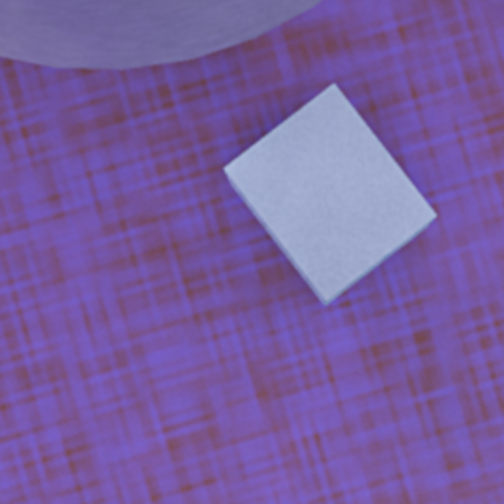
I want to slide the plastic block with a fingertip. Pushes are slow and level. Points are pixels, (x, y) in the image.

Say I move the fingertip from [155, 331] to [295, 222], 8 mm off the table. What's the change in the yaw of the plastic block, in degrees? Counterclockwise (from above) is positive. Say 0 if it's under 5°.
0
